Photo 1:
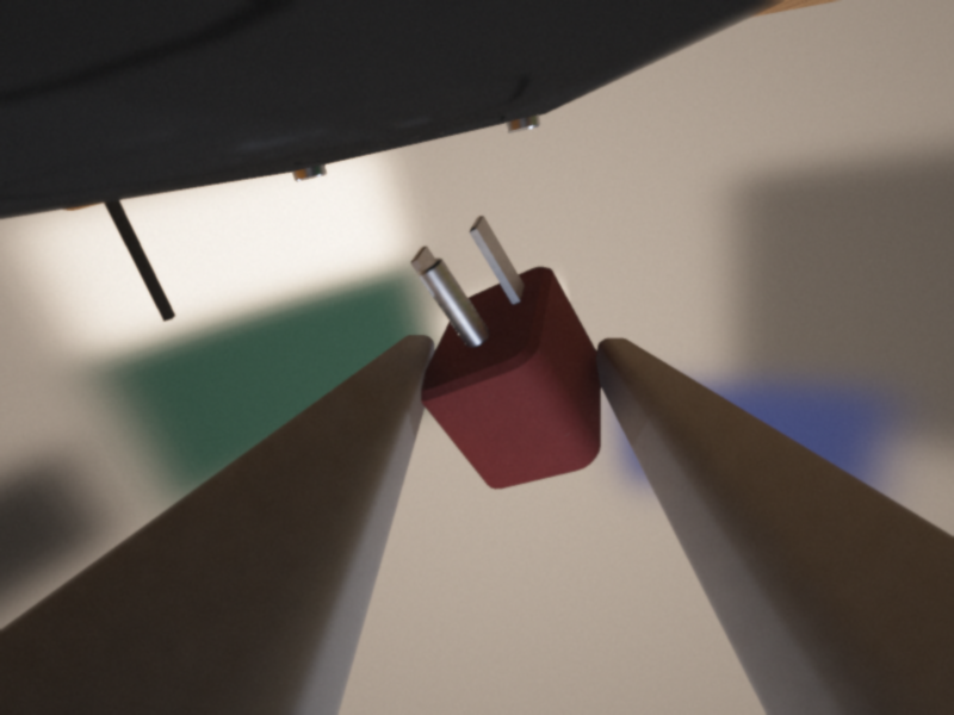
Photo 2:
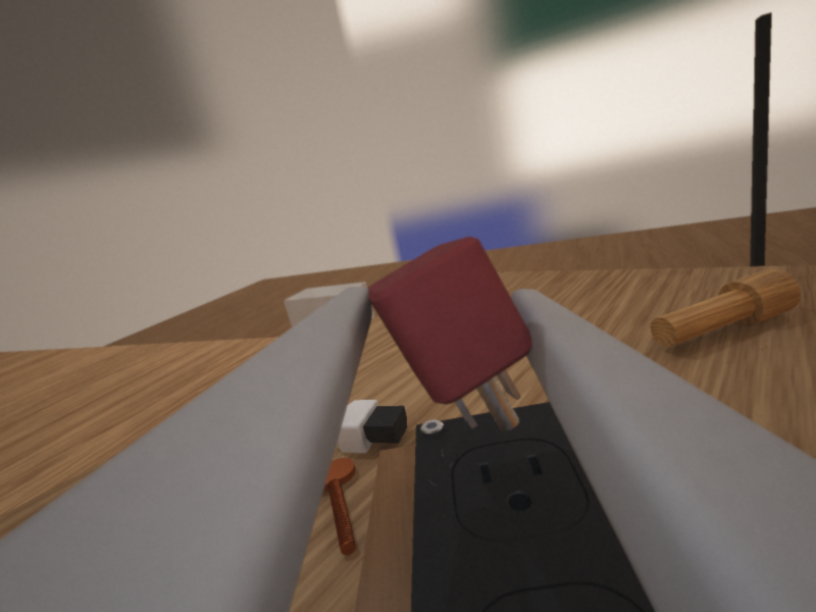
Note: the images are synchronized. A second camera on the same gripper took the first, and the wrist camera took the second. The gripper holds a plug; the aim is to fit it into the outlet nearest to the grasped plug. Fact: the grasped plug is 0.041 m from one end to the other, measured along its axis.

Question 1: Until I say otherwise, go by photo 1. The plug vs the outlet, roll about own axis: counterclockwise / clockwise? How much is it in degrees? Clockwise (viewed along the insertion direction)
14° counterclockwise
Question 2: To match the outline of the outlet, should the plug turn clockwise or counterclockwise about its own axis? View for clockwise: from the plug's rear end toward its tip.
Clockwise
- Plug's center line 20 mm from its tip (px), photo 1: (497, 339)
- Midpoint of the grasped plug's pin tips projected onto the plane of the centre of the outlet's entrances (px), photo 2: (511, 476)
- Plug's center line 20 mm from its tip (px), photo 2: (459, 345)
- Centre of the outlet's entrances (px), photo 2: (514, 482)
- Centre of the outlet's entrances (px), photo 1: (406, 140)
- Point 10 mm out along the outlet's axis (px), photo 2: (508, 447)
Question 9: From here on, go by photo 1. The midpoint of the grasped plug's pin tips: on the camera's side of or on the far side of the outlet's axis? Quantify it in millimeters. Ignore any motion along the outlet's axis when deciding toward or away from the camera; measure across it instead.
2.0 mm to the far side
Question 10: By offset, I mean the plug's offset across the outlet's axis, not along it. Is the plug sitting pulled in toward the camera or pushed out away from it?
Pushed out away from the camera, 2.0 mm.
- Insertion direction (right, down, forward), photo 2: [0.20, 0.94, 0.28]
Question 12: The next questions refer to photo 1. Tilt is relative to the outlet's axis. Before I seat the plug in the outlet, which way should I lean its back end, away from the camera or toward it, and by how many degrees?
Toward the camera, by 3 degrees.
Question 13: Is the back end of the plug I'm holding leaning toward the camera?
No.
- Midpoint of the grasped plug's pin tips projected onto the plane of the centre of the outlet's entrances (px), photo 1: (410, 140)
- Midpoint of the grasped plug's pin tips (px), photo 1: (438, 249)
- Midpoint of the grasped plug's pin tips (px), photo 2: (500, 416)
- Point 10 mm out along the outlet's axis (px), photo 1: (423, 207)
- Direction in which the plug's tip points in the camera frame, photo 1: [-0.51, -0.75, -0.42]
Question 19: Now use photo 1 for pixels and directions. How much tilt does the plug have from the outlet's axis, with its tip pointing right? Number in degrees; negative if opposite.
-19
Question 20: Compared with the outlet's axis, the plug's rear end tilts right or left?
Right
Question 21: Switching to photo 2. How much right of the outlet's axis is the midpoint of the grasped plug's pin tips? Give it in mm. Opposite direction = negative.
-0.5
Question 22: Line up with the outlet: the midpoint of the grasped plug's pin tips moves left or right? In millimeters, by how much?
0.5 mm right
